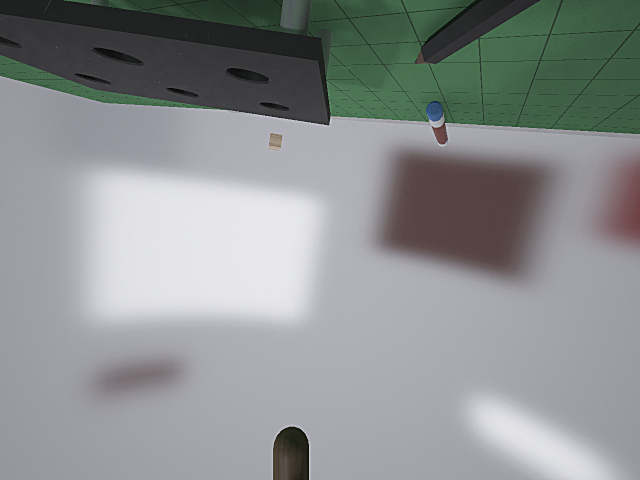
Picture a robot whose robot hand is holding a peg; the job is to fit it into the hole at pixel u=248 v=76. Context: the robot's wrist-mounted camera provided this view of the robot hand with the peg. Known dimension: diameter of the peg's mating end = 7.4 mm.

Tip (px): [291, 429]
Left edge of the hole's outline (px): [226, 72]
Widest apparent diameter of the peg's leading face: 16 px
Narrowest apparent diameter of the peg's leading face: 10 px
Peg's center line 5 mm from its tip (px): [291, 453]
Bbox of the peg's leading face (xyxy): [283, 424, 299, 434]
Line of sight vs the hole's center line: 76°
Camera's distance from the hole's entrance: 7.5 cm
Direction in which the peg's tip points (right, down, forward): [0.00, -1.00, 0.00]
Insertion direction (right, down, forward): [0.15, -0.97, -0.19]
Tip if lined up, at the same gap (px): [218, 372]
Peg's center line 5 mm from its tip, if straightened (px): [288, 449]

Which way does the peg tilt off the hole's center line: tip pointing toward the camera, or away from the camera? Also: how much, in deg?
12° away

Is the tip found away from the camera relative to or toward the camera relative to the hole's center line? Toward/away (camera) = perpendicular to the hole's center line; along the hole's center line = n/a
Toward

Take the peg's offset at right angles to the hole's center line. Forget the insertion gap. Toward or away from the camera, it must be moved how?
Away from the camera

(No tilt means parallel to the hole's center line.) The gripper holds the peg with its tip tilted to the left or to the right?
The tip is tilted to the left.

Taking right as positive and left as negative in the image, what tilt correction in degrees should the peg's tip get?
7°

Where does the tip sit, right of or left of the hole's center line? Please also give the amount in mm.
17.9 mm right

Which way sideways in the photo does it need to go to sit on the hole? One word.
left
